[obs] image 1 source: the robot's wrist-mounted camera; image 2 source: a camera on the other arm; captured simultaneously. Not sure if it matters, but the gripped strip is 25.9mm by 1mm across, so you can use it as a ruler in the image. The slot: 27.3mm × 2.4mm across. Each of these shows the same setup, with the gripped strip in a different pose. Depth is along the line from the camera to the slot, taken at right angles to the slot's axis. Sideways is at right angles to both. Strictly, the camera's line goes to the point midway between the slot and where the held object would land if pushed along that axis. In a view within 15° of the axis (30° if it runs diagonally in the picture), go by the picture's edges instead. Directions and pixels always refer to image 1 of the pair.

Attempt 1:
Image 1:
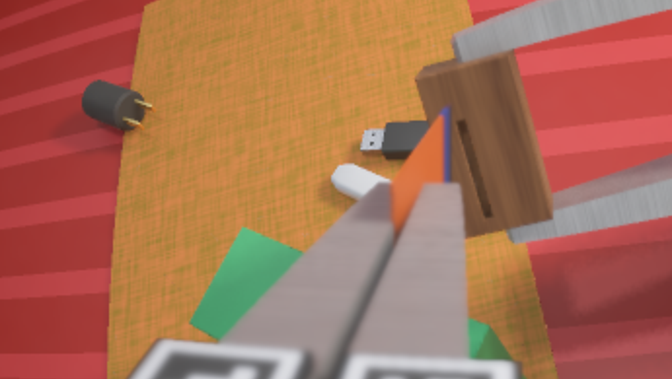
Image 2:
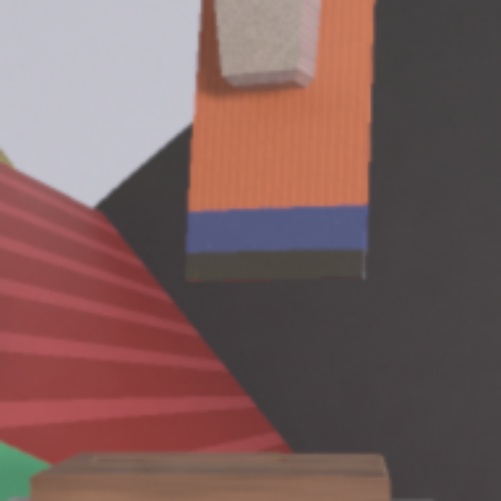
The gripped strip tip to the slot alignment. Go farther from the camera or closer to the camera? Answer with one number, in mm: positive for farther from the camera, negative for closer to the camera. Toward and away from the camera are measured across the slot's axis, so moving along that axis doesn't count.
+9.4
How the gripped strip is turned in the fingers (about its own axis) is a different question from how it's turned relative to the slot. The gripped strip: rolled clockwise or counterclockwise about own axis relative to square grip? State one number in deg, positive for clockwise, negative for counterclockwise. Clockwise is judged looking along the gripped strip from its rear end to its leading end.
0.0
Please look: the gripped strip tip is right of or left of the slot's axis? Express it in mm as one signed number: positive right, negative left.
-6.4
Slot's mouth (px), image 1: (474,170)
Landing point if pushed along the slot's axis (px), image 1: (461,129)

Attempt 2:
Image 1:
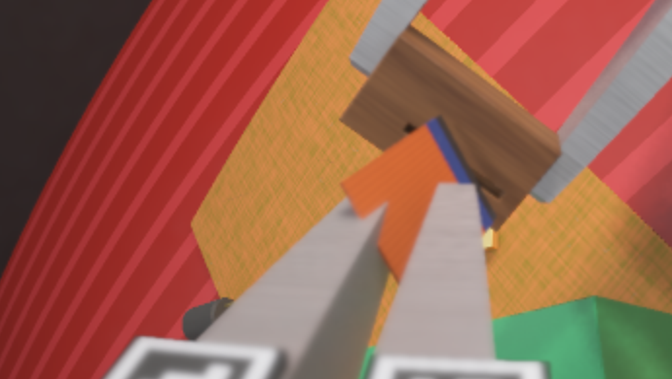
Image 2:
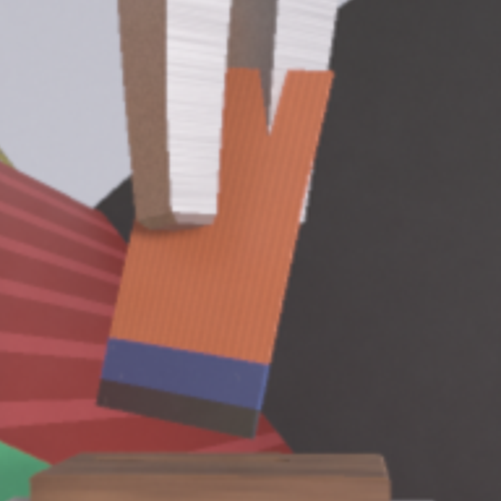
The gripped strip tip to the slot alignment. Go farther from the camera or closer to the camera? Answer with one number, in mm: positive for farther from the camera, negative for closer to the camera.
+1.6
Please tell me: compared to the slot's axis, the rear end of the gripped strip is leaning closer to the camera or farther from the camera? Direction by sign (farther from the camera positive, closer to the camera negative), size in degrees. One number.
-0.1
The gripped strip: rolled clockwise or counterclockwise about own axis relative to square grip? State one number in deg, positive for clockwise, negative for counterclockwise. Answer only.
-30.3
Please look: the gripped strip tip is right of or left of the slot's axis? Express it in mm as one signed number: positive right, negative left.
+3.0
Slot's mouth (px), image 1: (454,162)
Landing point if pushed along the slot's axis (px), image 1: (468,159)

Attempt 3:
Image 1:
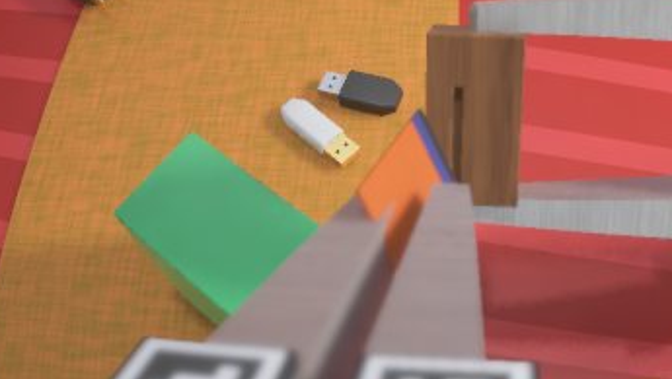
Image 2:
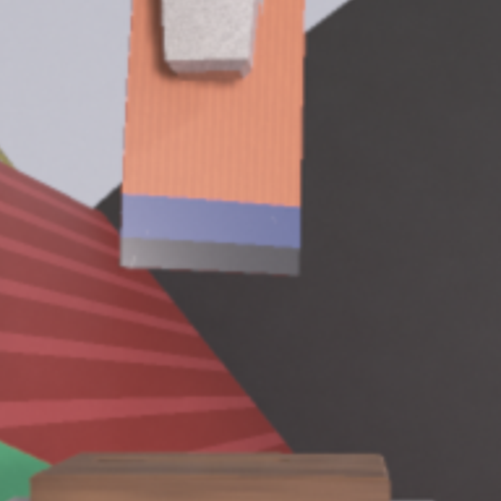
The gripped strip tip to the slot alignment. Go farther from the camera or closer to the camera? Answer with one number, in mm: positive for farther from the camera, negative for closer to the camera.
+2.6
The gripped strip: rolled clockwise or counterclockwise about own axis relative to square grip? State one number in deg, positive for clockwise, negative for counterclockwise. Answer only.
-25.5
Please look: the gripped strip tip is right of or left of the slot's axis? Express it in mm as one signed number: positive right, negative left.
-1.3
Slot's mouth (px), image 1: (456,139)
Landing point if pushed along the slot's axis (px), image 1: (454,128)

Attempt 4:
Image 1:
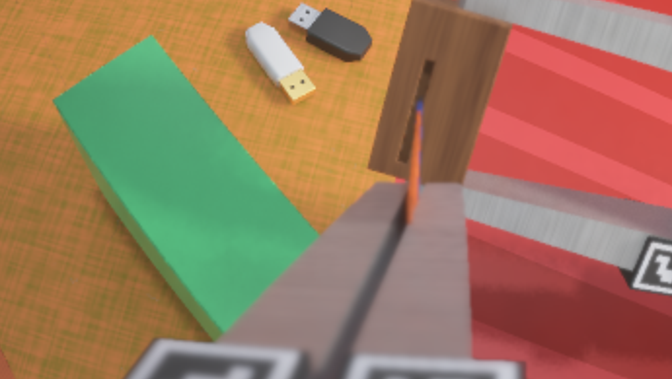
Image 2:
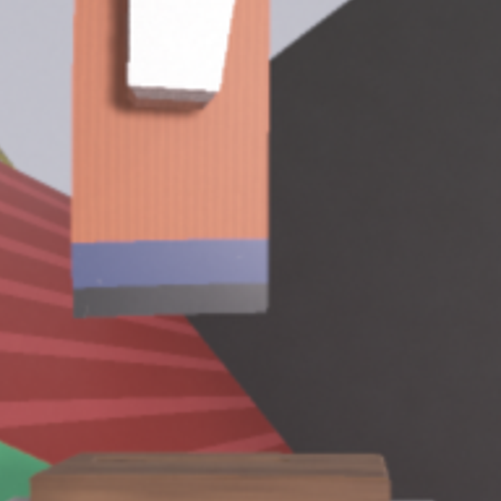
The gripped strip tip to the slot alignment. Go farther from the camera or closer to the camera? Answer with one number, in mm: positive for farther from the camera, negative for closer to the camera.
-1.2
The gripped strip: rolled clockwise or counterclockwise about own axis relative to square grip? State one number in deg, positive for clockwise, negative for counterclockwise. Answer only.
+3.2
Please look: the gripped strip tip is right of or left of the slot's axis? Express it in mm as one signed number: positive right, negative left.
+4.6
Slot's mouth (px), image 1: (415,113)
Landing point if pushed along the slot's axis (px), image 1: (430,125)

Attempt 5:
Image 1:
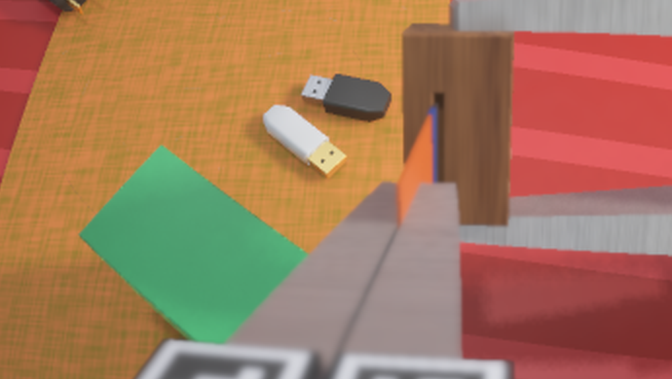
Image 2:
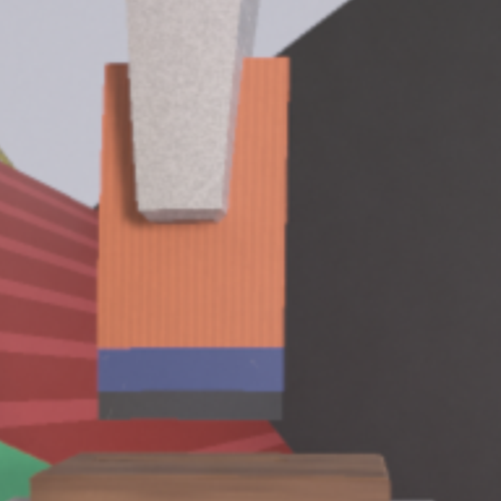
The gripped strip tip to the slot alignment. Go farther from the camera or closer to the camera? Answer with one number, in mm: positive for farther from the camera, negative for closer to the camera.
0.0
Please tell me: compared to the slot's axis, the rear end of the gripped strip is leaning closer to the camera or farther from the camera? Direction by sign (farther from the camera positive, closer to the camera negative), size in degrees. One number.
0.0
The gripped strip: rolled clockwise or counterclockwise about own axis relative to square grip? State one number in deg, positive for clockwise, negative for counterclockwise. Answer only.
0.0
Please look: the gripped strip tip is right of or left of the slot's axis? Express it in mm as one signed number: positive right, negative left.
0.0
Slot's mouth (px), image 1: (438,152)
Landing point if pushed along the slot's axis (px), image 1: (438,152)
